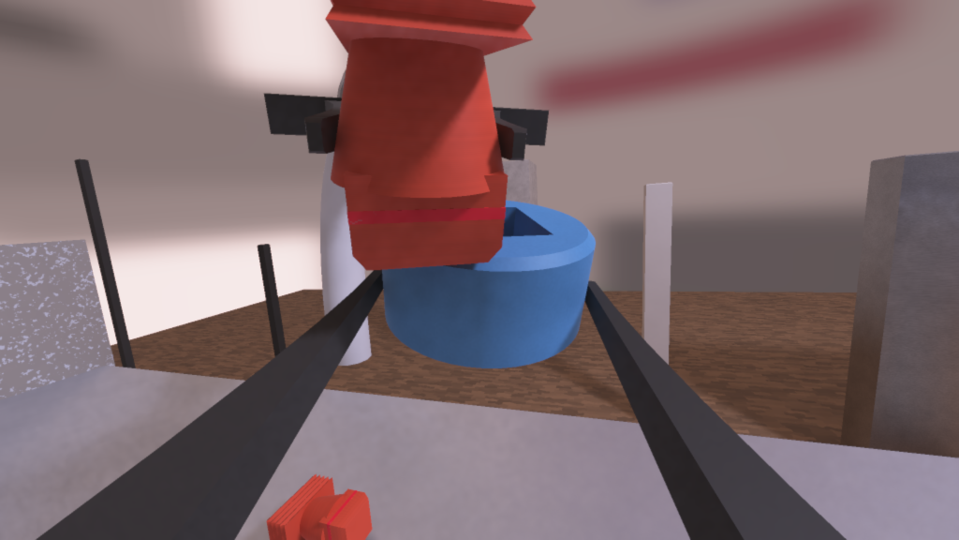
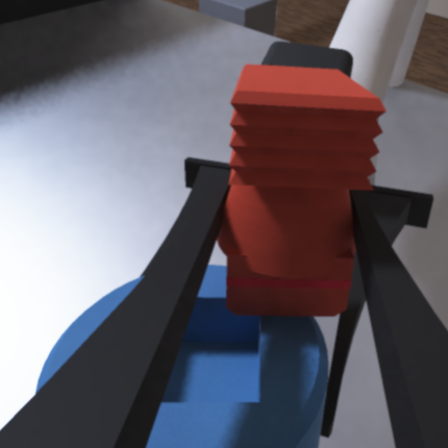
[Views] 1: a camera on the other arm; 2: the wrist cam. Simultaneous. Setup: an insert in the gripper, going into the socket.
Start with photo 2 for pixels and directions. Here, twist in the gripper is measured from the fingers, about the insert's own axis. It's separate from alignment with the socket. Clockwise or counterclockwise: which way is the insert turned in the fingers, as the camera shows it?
counterclockwise
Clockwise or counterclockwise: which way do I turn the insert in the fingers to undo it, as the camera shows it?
clockwise
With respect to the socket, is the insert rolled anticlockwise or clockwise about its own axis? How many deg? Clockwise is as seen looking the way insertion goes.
0°
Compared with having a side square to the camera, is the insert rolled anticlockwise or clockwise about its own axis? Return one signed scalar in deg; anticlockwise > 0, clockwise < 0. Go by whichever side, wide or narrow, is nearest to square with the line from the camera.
6
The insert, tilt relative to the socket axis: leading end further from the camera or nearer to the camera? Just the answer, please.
Nearer
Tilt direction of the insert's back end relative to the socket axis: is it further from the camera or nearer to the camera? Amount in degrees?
Further, 2°
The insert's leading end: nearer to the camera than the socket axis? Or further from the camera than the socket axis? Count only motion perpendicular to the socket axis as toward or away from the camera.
Further
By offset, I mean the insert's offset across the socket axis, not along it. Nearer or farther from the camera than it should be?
farther
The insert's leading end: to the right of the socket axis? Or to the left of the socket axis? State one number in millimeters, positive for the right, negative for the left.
22
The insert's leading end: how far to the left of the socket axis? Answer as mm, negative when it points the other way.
-22
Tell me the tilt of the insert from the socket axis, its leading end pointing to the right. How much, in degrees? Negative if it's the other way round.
-1
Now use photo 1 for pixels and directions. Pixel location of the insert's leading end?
[422, 244]
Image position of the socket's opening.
[486, 220]
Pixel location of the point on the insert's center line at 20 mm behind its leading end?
[420, 156]
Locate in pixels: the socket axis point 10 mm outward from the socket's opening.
[488, 187]
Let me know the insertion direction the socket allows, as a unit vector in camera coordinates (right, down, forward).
[-0.05, 0.91, 0.41]
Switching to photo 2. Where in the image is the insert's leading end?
[282, 284]
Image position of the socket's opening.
[194, 341]
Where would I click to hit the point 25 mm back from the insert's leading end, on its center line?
[289, 204]
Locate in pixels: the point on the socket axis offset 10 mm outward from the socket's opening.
[193, 307]
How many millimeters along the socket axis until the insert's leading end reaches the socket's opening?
1 mm
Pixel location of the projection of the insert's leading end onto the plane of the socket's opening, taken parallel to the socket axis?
[282, 286]
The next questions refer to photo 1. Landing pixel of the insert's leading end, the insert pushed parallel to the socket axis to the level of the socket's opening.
[422, 246]
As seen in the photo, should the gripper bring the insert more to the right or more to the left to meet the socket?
It should bring it more to the right.
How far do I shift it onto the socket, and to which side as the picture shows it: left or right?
17 mm to the right
